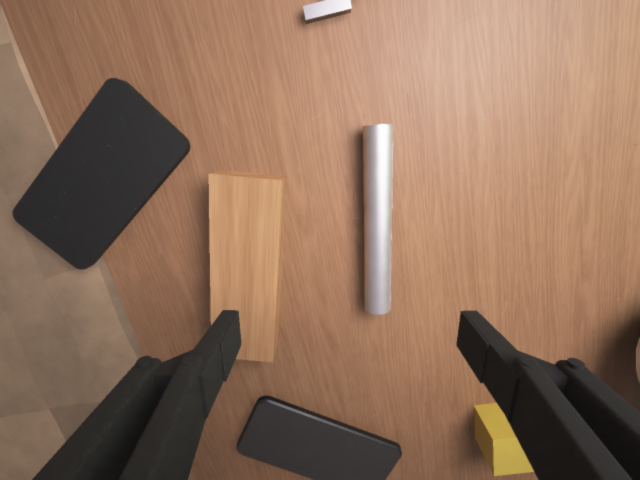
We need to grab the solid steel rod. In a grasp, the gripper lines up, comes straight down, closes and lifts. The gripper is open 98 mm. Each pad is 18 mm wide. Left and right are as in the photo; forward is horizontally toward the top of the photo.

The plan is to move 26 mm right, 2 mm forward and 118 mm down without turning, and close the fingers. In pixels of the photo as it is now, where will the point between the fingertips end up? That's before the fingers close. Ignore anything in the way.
(371, 245)

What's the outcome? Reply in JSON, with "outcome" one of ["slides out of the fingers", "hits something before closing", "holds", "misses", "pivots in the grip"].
{"outcome": "holds"}

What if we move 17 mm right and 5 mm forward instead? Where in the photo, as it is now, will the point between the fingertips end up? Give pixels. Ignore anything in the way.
(387, 317)

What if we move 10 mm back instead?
(348, 347)
